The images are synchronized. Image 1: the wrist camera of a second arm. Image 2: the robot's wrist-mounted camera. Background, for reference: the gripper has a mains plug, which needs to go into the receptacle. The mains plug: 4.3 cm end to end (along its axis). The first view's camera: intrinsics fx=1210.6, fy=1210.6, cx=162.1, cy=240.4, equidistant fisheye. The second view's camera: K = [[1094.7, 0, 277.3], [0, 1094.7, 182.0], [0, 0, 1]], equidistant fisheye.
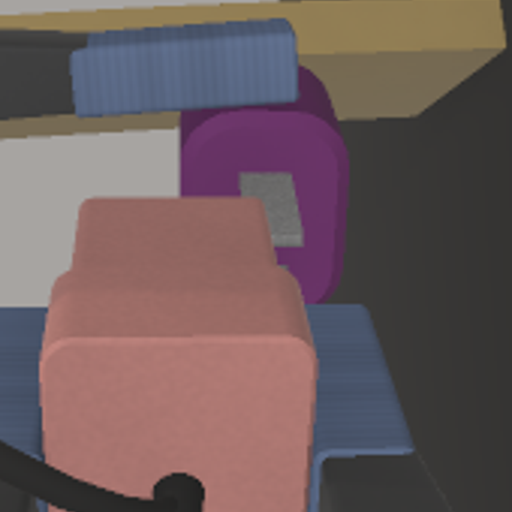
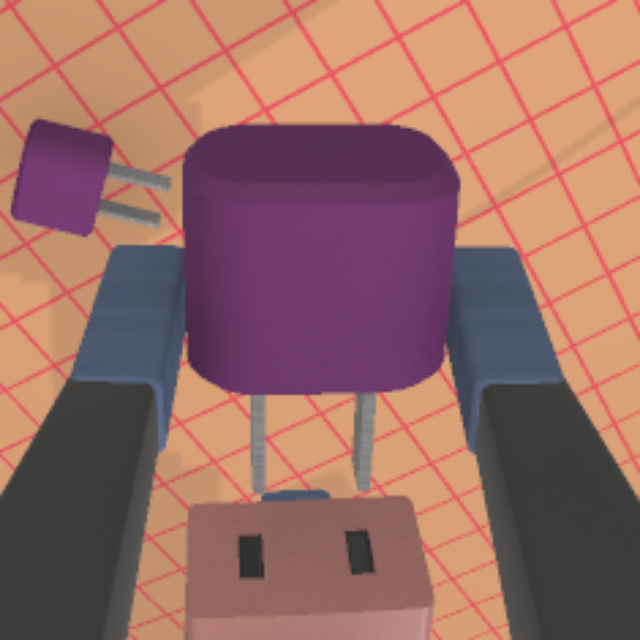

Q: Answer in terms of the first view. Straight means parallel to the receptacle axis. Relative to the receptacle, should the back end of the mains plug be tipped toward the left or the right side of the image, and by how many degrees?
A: Toward the left side, 2 degrees
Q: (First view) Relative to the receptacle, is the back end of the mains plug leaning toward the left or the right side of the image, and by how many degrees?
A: Toward the right side, 2 degrees
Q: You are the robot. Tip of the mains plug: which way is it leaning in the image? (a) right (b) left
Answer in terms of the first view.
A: b
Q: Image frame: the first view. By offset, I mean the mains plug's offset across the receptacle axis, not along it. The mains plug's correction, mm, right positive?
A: -11.3 mm
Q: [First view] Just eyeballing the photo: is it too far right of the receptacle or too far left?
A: It's too far right.
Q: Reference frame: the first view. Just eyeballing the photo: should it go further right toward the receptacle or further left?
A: It should go further left.
